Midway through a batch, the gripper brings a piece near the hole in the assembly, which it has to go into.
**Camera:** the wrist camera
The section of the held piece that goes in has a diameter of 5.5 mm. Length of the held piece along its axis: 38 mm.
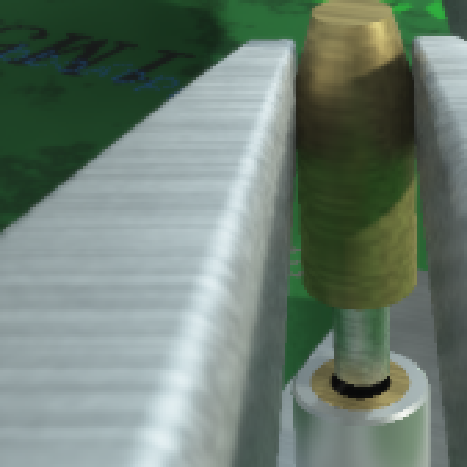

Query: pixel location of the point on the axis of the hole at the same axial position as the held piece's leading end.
(360, 379)

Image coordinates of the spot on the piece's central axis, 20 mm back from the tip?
(357, 194)

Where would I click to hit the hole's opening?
(360, 381)

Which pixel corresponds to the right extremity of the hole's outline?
(390, 381)

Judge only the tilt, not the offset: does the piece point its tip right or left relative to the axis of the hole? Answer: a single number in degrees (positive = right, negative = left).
0

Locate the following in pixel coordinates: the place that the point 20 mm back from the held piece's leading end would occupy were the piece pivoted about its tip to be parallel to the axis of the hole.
(357, 189)

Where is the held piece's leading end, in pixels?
(362, 375)

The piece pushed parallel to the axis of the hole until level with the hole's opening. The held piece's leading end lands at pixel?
(362, 378)

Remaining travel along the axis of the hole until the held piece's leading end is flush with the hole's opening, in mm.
0 mm

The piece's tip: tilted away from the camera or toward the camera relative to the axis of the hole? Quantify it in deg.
3° away

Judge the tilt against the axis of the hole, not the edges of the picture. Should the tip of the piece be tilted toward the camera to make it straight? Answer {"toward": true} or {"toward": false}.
{"toward": true}
